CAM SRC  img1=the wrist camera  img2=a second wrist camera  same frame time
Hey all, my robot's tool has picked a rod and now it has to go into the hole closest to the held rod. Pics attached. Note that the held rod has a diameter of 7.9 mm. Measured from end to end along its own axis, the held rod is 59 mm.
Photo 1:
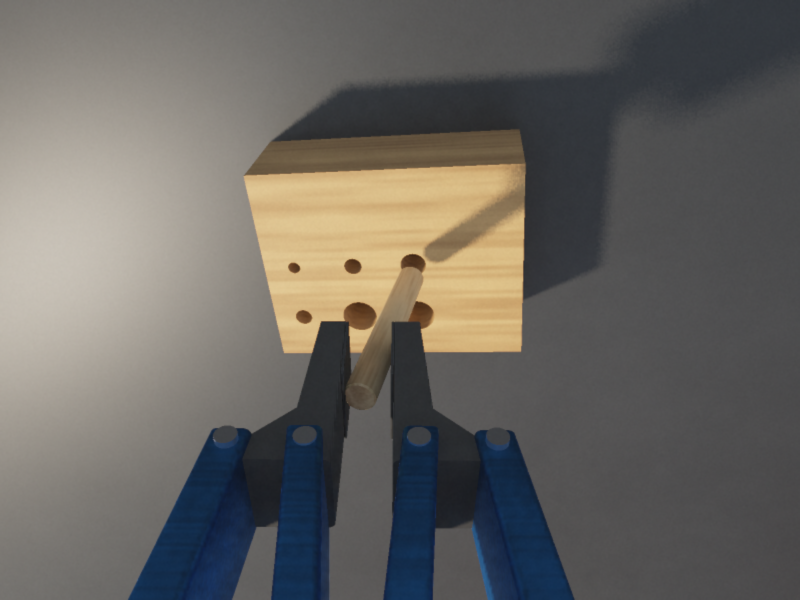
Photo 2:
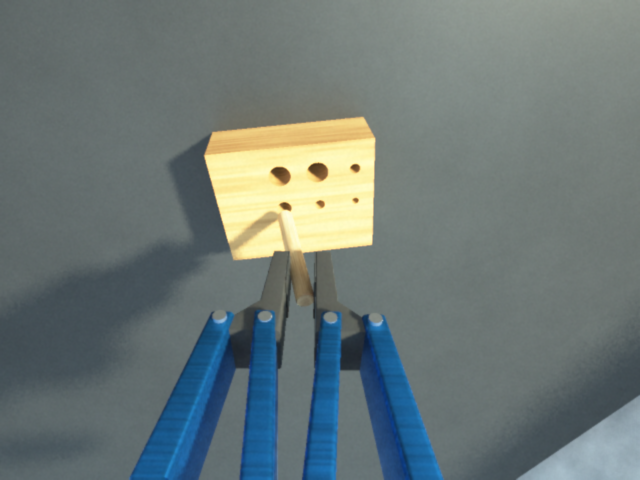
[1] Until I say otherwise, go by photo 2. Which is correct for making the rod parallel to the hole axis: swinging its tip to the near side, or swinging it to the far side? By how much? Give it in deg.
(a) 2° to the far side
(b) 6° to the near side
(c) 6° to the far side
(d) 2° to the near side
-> a
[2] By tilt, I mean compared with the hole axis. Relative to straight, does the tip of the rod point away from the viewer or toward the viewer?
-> toward
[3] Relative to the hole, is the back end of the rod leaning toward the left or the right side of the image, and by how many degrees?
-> Toward the right side, 7 degrees
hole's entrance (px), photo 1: (413, 265)
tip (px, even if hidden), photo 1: (411, 277)
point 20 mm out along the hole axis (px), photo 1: (407, 299)
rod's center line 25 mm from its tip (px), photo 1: (392, 320)
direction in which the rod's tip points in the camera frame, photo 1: [0.22, -0.50, 0.84]
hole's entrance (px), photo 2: (284, 208)
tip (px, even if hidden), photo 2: (284, 216)
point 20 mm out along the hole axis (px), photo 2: (285, 230)
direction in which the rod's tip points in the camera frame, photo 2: [-0.21, -0.63, 0.75]
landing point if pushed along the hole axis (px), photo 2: (284, 208)
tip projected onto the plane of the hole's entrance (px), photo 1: (413, 265)
